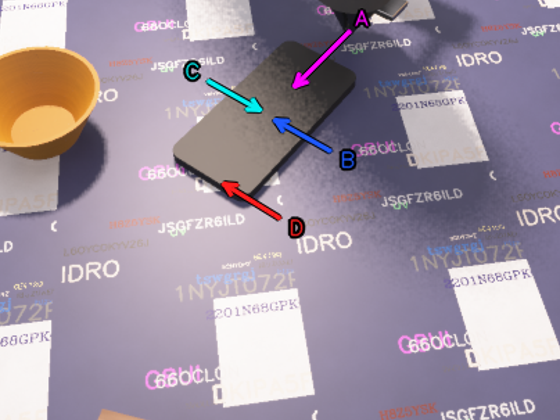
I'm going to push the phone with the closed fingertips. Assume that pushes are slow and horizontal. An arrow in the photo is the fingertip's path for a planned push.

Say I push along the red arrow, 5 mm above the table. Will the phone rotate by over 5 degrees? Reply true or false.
true

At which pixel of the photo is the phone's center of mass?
(268, 115)

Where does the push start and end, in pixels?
From (279, 217) to (224, 184)
